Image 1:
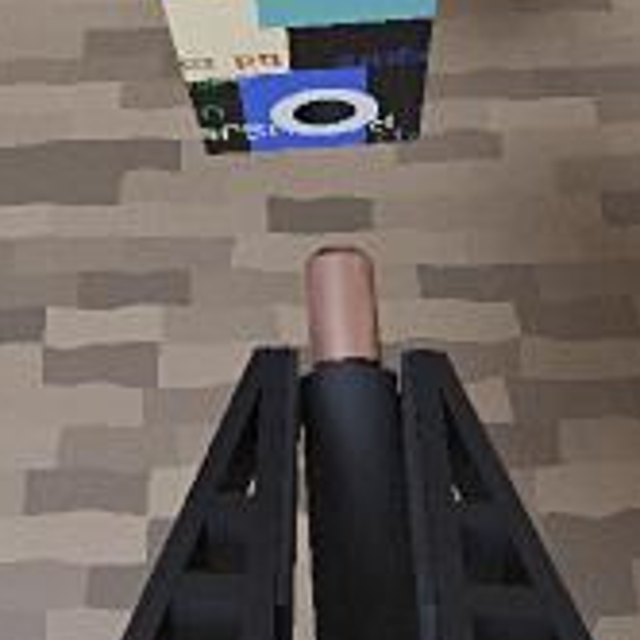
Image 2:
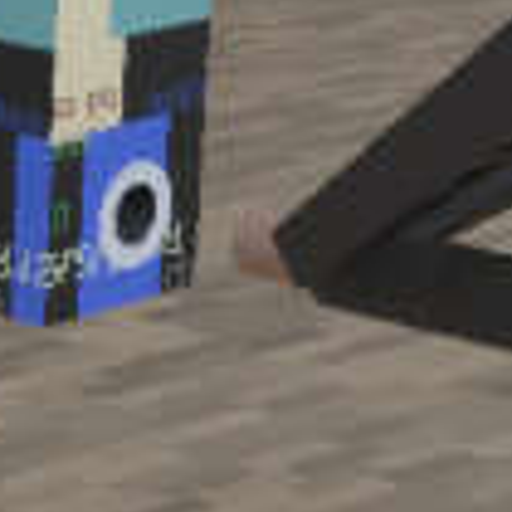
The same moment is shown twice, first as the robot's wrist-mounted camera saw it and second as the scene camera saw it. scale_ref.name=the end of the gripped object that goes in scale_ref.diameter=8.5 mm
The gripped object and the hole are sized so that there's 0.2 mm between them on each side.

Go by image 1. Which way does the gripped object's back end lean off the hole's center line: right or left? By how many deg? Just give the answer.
0°
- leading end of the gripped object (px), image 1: [337, 253]
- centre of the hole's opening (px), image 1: [324, 112]
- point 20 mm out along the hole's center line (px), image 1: [338, 266]
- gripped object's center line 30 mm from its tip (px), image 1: [363, 544]
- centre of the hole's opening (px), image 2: [135, 214]
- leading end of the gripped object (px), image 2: [247, 241]
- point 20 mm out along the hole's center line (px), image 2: [256, 243]
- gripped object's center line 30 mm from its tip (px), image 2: [443, 287]
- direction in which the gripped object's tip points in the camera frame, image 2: [-0.62, -0.23, 0.75]
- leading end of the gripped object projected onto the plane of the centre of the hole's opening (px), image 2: [135, 214]
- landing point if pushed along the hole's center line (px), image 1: [324, 112]
